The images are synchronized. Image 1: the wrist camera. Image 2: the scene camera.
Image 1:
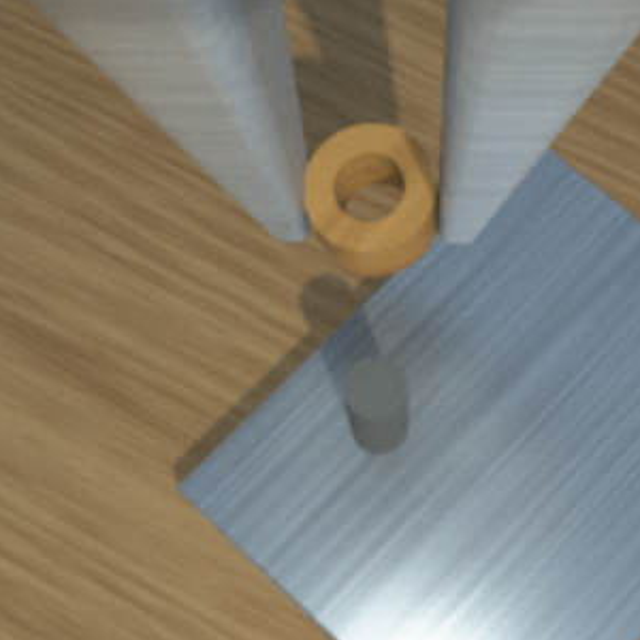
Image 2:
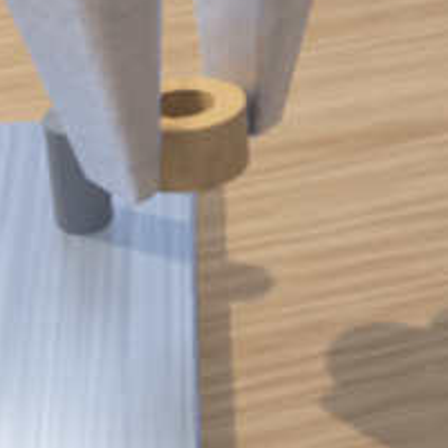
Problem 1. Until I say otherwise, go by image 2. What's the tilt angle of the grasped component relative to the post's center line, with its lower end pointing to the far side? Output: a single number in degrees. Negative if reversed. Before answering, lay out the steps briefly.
If it were straight, the grasped component would be seen about 56° from end-on
It's seen about 64° from end-on
Its upper end leans 64 - 56 = 8° to the far side, so its lower end points to the near side
Answer: -8
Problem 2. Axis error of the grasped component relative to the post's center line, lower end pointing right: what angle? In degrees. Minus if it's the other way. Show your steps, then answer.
Lower end at (185, 165)
10 mm back along its center line: (179, 98)
If it were straight, that would be at (181, 103)
The difference has a component of 0.9 px left
At about 7.49 px/mm, that's 0.9 / 7.49 = 0.1 mm
Its upper end leans asin(0.1 / 10) = 1° that way, so its lower end points right
Answer: 1
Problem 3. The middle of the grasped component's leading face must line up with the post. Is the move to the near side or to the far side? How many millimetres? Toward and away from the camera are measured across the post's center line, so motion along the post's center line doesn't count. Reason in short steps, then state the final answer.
Image 2: lower end at (185, 165), post at (73, 117)
Image 1: lower end at (377, 216), post at (375, 387)
Let g be the gap along the axis, d the offset away from image 2's camera, and s the offset to the right in image 2
s ≈ 15.2 mm
In image 2 it looks -8.1 mm out along the axis: 0.85 g + 0.53 d - 0.02 s = -8.1
In image 1 it looks 23.7 mm out along the axis: 0.34 g - 0.65 d + 0.67 s = 23.7
Solving: g = 2.9 mm, d = -19.3 mm
Answer: Far side, 19.3 mm
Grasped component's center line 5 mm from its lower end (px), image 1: (373, 201)
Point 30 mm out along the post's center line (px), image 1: (363, 289)
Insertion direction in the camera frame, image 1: [0.01, 0.23, 0.97]
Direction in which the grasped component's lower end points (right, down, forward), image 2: [0.08, 0.91, 0.40]
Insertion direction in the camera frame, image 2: [0.05, 0.85, 0.52]
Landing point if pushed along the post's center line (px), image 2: (186, 181)
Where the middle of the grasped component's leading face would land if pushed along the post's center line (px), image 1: (378, 226)
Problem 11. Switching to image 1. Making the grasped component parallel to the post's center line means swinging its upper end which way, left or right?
Right
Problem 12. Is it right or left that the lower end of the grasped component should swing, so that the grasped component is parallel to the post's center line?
Left
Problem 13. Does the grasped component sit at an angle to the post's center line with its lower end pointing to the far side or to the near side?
Far side
